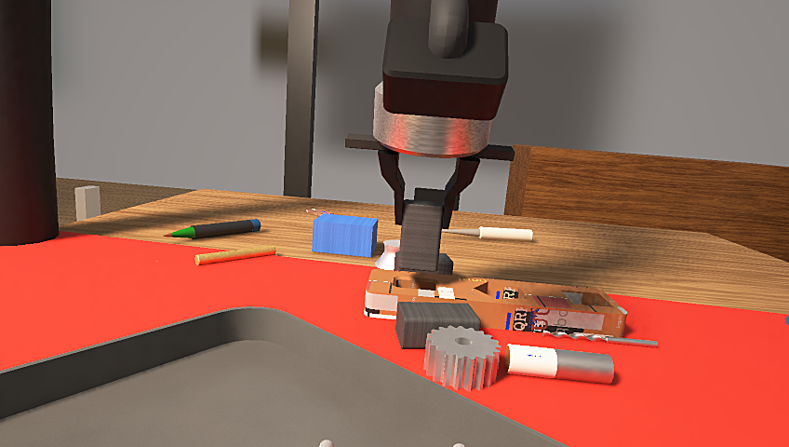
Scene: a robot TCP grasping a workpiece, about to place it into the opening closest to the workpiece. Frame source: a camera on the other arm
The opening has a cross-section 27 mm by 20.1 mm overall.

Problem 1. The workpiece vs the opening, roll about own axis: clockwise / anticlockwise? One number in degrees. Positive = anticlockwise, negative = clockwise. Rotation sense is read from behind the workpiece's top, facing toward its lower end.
0

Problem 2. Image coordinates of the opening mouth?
[416, 282]

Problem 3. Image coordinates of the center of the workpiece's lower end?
[417, 266]

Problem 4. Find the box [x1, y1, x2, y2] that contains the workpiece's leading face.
[398, 260, 436, 271]

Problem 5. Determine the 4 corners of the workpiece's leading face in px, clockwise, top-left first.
[399, 260], [435, 263], [436, 271], [398, 268]

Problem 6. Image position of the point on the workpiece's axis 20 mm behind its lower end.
[420, 236]

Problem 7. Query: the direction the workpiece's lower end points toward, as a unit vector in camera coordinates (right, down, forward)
[-0.08, 0.98, 0.21]

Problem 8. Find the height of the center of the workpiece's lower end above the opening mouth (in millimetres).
11.7

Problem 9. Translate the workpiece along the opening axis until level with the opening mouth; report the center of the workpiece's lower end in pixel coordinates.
[416, 283]
